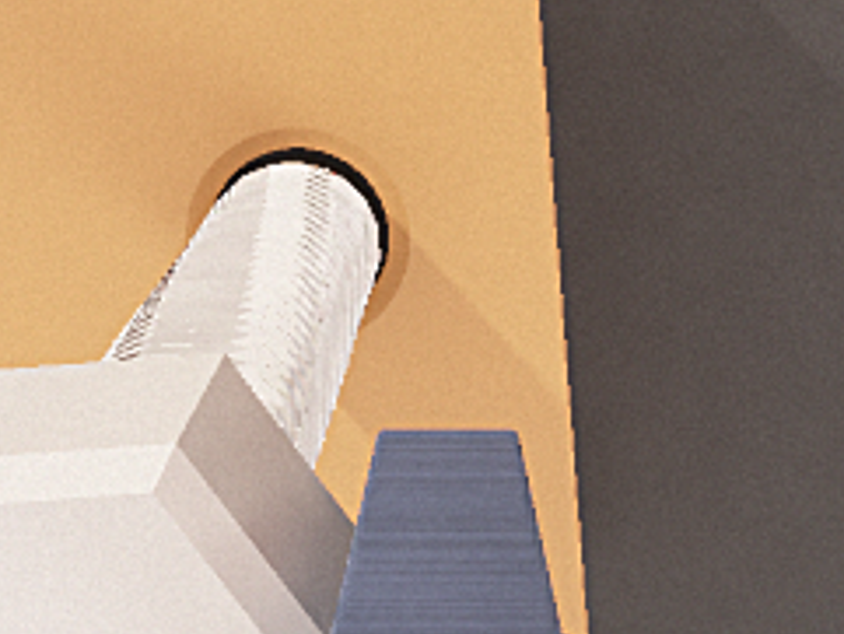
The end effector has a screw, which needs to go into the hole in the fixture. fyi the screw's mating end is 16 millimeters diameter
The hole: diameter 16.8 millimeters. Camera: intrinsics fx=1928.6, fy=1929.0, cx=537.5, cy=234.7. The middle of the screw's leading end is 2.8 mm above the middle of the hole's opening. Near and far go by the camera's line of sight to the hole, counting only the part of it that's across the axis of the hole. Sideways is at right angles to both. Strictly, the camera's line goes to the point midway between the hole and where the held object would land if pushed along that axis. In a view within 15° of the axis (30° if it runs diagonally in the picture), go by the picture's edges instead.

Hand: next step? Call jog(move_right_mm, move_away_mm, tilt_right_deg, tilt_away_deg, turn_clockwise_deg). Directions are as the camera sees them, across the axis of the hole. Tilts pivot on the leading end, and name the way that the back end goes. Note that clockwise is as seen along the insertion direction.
jog(0.0, 0.1, 0, 0, 0)
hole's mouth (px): (298, 238)
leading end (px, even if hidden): (295, 244)
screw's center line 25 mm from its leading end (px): (256, 318)
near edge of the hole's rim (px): (338, 160)
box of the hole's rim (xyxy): [207, 149, 388, 325]
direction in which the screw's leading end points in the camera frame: [0.00, -0.23, 0.97]
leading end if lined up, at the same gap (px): (294, 245)
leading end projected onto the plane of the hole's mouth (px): (299, 237)
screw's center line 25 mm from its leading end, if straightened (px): (256, 319)
